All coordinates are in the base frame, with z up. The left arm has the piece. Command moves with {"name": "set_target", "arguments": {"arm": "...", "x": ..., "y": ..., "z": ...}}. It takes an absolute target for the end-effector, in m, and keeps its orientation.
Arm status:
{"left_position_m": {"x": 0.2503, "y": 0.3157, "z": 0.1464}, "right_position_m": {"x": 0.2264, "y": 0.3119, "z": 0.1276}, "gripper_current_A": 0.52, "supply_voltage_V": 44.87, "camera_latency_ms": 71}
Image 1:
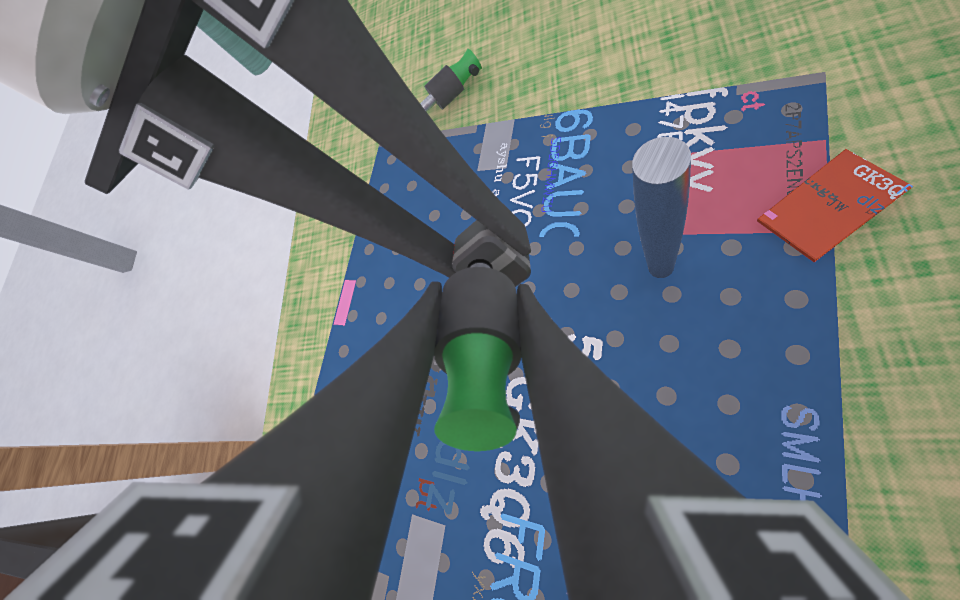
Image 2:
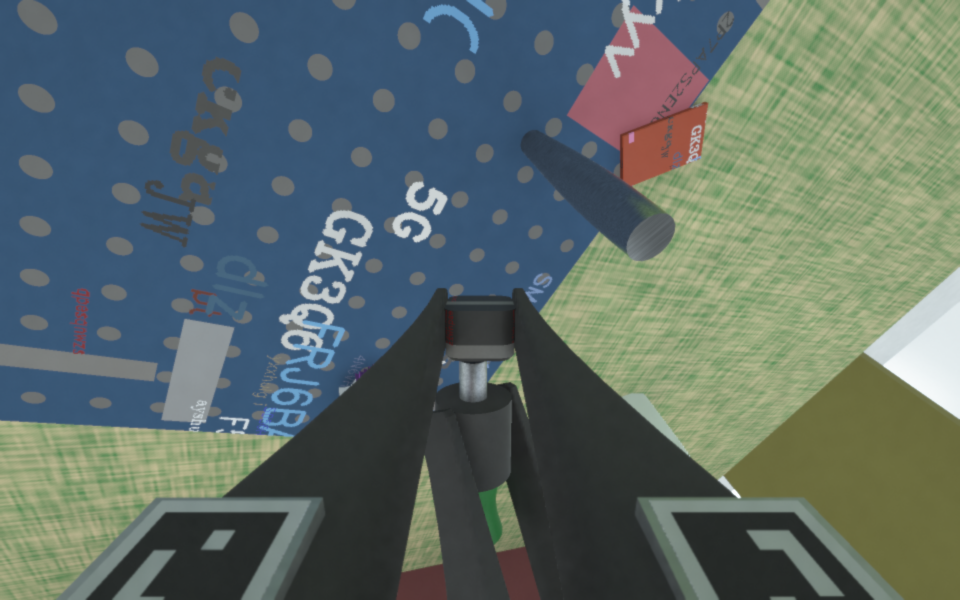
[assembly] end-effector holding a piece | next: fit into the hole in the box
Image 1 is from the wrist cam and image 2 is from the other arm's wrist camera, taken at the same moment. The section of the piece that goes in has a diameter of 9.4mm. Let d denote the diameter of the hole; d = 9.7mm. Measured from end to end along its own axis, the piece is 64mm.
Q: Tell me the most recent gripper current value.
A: 0.52 A
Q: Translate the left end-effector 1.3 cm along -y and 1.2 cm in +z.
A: {"name": "set_target", "arguments": {"arm": "left", "x": 0.2503, "y": 0.3027, "z": 0.1584}}
